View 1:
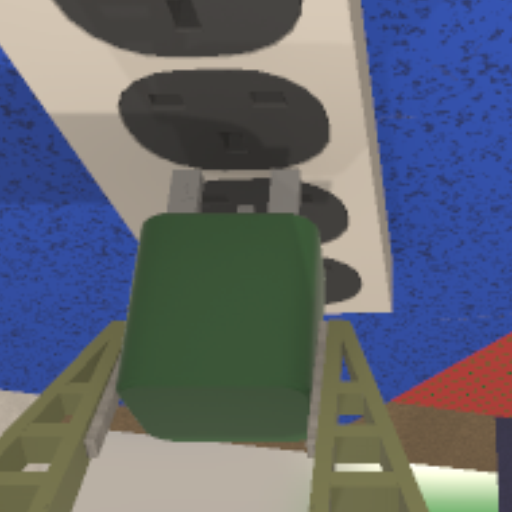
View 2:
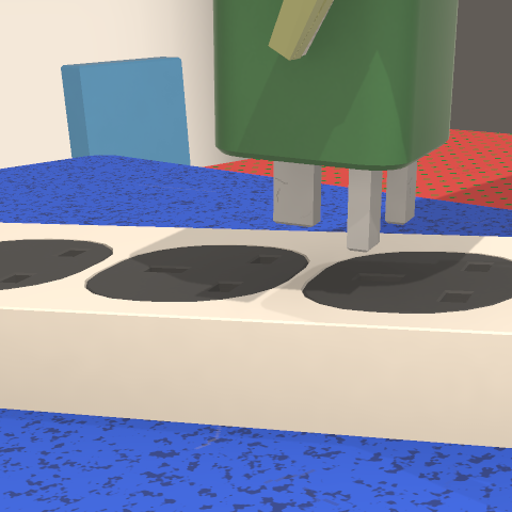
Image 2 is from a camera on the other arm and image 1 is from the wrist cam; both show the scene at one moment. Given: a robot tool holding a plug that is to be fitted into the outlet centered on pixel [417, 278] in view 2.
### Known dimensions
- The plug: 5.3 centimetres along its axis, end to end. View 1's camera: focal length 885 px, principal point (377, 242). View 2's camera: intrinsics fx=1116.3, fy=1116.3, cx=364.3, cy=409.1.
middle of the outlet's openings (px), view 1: (226, 125)
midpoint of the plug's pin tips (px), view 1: (243, 196)
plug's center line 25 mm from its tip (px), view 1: (234, 291)
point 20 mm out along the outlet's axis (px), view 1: (217, 204)
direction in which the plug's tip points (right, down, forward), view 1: [0.00, -0.86, 0.50]
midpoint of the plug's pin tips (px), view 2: (334, 228)
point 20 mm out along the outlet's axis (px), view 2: (415, 171)
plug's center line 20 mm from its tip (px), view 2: (337, 119)
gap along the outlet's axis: 9.6 mm
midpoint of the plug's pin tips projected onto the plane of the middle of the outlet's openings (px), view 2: (336, 277)
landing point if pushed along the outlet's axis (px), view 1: (247, 160)
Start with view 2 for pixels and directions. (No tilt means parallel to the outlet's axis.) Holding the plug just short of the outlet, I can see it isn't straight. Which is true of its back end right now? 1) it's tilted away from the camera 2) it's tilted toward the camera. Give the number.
2
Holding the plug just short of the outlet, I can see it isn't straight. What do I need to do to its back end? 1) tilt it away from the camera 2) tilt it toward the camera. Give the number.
1
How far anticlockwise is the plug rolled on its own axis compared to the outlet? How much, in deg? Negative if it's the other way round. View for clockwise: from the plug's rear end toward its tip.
-3
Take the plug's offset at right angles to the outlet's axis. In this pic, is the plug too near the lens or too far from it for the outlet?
Too far
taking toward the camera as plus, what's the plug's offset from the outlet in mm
-2.6 mm
